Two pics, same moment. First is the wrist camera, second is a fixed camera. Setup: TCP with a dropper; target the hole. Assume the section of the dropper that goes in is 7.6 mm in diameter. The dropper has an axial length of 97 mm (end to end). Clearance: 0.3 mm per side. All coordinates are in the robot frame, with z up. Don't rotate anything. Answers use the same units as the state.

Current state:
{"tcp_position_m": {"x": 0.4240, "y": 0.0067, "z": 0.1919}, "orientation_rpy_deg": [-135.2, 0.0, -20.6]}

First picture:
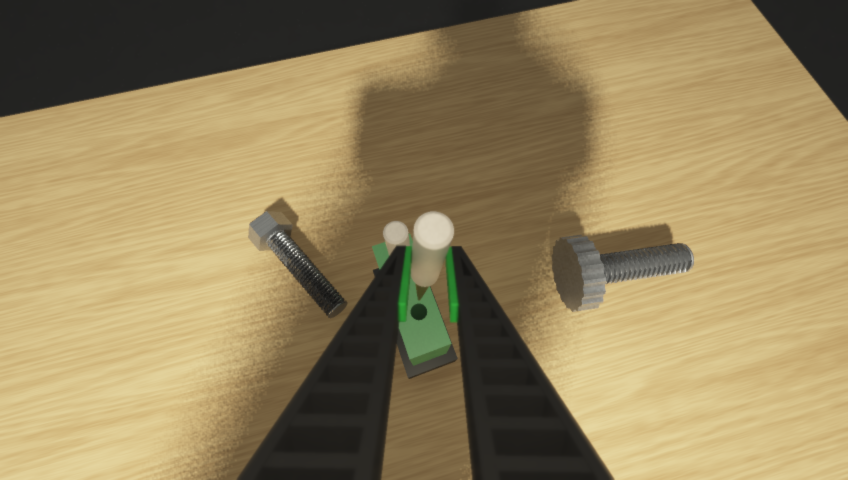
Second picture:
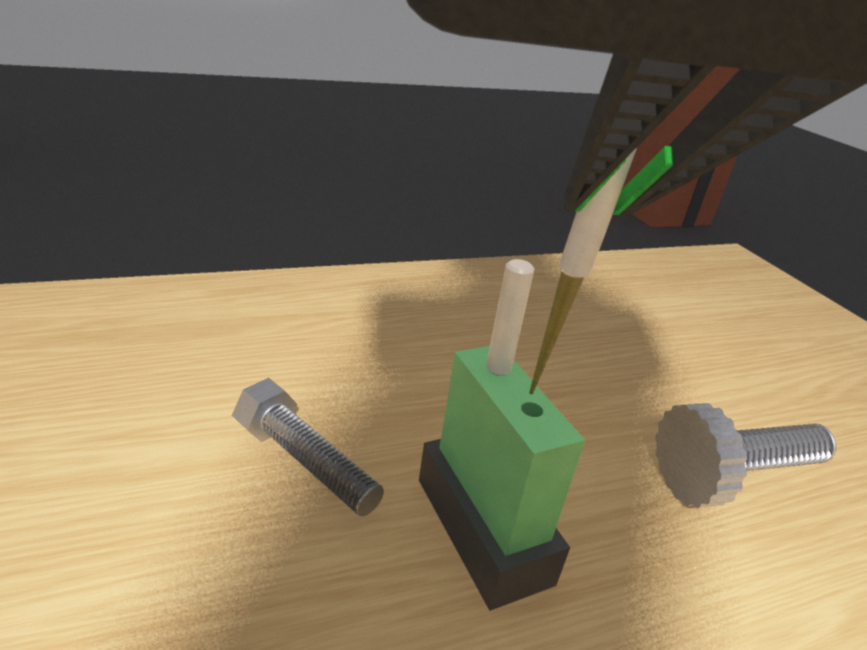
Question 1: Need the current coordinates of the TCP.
{"x": 0.4240, "y": 0.0067, "z": 0.1919}

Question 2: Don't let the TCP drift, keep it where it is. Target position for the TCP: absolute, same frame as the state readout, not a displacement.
{"x": 0.4240, "y": 0.0067, "z": 0.1919}
